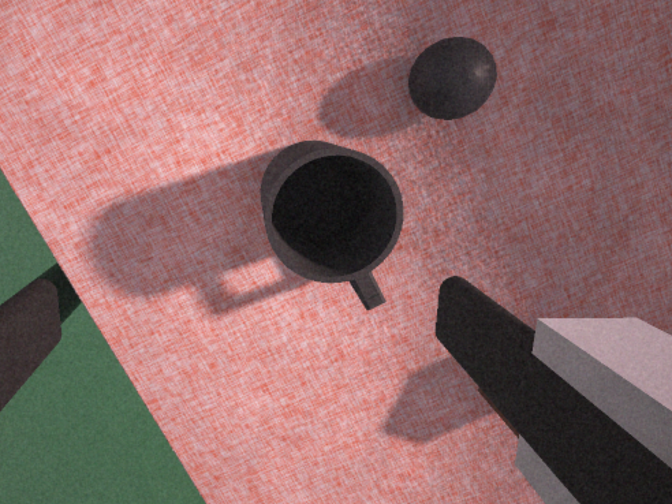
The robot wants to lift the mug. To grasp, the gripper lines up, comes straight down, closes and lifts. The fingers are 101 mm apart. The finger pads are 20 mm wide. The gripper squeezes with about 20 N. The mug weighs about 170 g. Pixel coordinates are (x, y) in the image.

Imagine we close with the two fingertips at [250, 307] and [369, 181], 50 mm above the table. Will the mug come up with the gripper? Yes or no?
No
